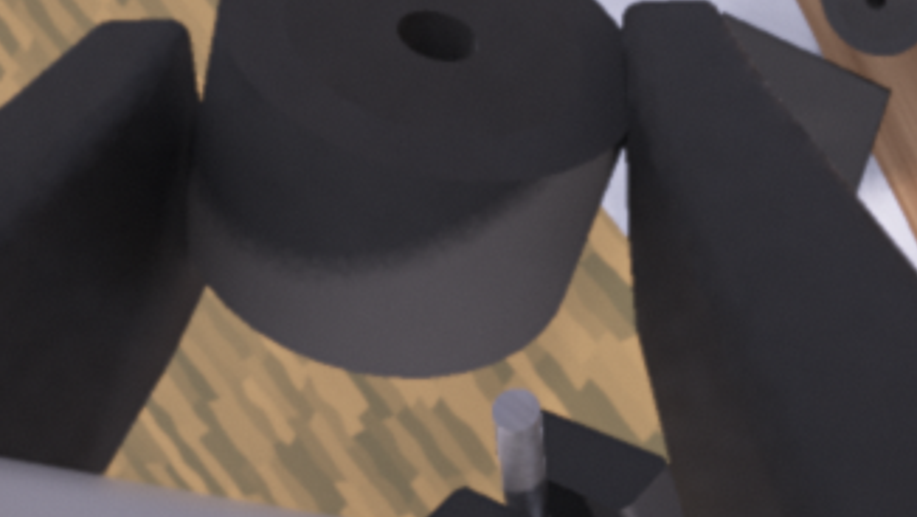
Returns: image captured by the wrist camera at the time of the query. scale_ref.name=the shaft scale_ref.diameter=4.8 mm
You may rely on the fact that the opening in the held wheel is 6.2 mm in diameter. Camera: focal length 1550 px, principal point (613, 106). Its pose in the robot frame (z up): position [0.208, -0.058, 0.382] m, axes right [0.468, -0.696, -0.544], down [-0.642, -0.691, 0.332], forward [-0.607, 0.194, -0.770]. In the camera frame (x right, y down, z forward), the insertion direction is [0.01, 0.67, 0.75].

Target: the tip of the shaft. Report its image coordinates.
(516, 409)
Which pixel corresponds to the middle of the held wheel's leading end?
(380, 235)
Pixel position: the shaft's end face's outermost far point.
(512, 389)
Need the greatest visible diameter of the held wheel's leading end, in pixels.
391 px
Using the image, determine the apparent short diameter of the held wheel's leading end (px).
266 px
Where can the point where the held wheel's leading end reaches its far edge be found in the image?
(357, 110)
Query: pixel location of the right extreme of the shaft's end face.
(539, 405)
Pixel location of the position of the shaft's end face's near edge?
(519, 430)
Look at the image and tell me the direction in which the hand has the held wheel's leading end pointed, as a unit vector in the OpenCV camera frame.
[-0.29, 0.76, 0.58]
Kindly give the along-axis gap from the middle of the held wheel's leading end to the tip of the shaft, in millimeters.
32.2 mm
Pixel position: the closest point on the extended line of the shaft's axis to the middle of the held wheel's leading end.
(492, 210)
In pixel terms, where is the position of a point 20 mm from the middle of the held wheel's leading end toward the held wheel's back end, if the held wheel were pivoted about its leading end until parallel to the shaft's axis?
(345, 70)
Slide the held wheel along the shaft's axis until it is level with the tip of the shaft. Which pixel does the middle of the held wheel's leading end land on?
(421, 432)
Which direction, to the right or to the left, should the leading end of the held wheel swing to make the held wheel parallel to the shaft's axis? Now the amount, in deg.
Right, 19 degrees
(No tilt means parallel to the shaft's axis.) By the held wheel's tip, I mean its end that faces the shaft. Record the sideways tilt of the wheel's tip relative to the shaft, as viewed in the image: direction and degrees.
Left, 19°
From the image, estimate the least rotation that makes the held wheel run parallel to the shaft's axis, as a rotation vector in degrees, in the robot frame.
[4, -19, 8]
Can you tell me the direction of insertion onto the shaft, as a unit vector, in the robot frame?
[-0.87, -0.33, -0.36]
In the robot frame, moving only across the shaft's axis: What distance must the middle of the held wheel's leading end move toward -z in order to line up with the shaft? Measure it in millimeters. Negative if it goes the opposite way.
6.9
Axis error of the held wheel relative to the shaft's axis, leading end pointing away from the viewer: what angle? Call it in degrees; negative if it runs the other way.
-7
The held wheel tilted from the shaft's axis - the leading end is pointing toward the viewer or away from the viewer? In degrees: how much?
Toward, 7 degrees
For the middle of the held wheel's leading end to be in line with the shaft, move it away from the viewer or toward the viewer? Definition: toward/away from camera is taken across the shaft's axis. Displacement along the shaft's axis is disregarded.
Away
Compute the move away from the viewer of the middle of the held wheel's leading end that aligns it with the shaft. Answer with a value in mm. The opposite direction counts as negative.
0.6
